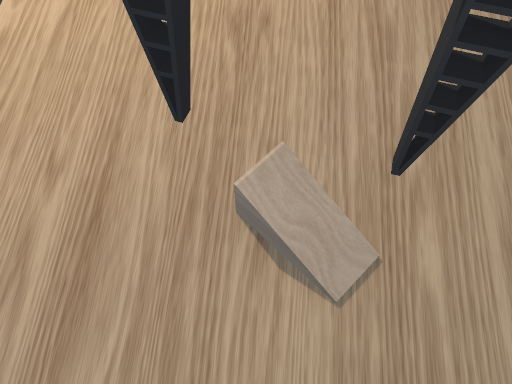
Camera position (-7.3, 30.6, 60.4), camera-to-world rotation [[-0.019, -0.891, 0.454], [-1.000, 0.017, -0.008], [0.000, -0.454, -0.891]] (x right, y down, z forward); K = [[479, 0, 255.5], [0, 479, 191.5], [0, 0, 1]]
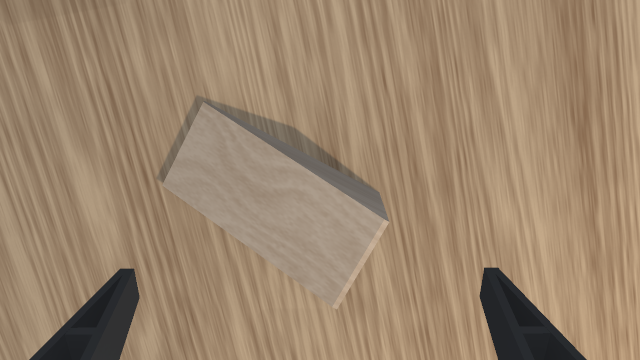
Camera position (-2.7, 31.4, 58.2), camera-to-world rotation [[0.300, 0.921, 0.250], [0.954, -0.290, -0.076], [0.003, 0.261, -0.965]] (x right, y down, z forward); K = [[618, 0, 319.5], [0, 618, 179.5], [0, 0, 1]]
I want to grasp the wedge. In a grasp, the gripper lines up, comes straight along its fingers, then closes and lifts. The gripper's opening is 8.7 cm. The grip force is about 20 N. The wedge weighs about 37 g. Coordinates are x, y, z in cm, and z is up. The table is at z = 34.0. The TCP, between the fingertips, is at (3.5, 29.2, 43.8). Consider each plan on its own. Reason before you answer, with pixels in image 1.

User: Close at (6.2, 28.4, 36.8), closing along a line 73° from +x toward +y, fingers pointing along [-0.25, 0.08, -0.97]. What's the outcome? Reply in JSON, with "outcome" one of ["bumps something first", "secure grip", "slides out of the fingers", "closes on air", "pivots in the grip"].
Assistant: Open fingertips: (218, 149) and (367, 187)
Their height above the table: 2.8 cm
Way in: clear.
The fingers overlap it by 1.0 cm from their tips.
They meet a corner or a slope.
That's too steep for friction to hold.
Answer: {"outcome": "slides out of the fingers"}

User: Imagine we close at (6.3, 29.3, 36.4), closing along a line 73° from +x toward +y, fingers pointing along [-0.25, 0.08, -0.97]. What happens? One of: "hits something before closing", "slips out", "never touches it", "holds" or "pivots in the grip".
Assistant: Open fingertips: (202, 152) and (348, 188)
Their height above the table: 2.4 cm
Way in: clear.
The fingers overlap it by 1.5 cm from their tips.
They meet a corner or a slope.
That's too steep for friction to hold.
Answer: slips out

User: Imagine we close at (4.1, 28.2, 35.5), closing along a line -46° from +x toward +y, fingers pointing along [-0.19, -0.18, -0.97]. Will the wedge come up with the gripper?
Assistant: Open fingertips: (239, 262) and (344, 164)
Their height above the table: 1.5 cm
Way in: clear.
The fingers overlap it by 1.6 cm from their tips.
Width at the pads: 3.7 cm
Once gripped, the pads press on it head-on.
Weight: about 37 g
Center of mass: (293, 213)
The pads can hold that.
Answer: Yes.

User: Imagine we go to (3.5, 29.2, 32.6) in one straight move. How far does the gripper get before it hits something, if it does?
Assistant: Path of the gripper's tip: (286, 140) to (276, 240)
Height above the table: 9.8 cm to -1.4 cm
After 8.7 cm, a finger hits the wedge at (353, 237).
Answer: About 8.7 cm

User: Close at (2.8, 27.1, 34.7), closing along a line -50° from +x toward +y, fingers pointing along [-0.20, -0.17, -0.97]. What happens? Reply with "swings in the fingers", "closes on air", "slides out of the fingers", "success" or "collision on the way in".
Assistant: Open fingertips: (256, 286) and (365, 193)
Their height above the table: 0.7 cm
Way in: clear.
The fingers overlap it by 1.7 cm from their tips.
Width at the pads: 3.8 cm
Once gripped, the pads press on it head-on.
Weight: about 37 g
Center of mass: (293, 213)
The pads can hold that.
Answer: success

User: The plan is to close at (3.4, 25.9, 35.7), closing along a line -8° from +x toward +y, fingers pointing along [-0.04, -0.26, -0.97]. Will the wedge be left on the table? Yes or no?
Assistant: Open fingertips: (333, 297) and (339, 155)
Their height above the table: 1.7 cm
Way in: clear.
The fingers overlap it by 0.6 cm from their tips.
They meet a corner or a slope.
That's too steep for friction to hold.
Answer: Yes
